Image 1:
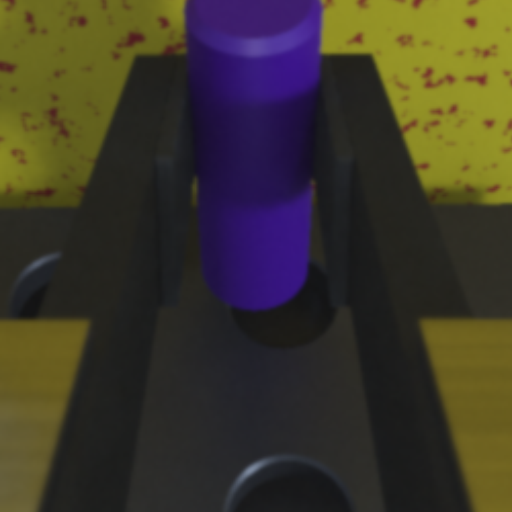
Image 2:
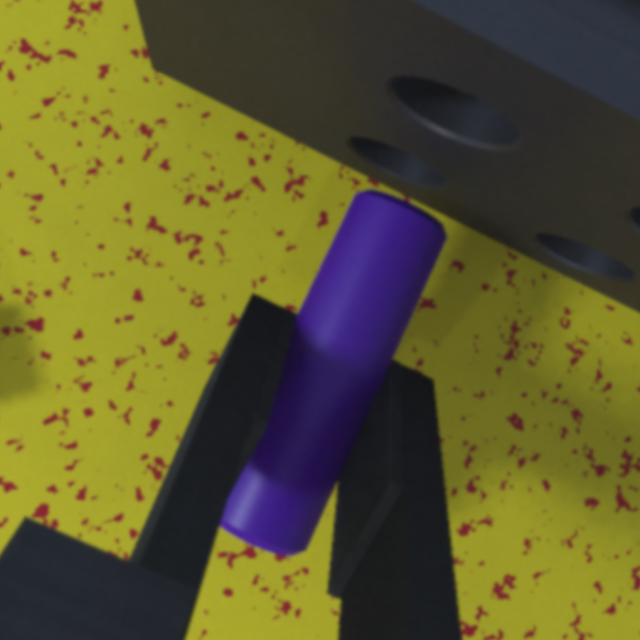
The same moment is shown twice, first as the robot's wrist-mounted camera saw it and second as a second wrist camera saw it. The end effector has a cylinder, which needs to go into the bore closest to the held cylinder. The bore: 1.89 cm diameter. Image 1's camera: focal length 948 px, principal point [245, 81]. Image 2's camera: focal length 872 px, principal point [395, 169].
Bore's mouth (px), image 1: [282, 296]
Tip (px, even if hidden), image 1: [254, 269]
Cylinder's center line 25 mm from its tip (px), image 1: [254, 175]
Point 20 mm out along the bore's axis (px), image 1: [284, 229]
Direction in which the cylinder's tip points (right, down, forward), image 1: [0.01, 0.72, 0.69]
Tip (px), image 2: [404, 208]
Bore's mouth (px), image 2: [396, 164]
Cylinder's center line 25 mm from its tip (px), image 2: [344, 337]
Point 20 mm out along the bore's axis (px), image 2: [348, 265]
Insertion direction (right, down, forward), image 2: [0.41, -0.88, 0.24]
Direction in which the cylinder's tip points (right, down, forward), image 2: [0.42, -0.88, 0.22]
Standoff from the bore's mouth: 6.3 mm
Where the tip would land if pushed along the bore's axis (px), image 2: [418, 177]
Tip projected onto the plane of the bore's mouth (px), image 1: [254, 289]
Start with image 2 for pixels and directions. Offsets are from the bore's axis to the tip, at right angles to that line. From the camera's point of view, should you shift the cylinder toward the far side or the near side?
The near side
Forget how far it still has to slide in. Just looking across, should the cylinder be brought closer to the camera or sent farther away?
closer
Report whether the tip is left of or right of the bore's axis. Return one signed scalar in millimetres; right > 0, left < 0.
4.6
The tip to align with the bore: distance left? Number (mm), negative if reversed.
4.6
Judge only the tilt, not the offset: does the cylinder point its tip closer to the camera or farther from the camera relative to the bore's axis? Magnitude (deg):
1° closer
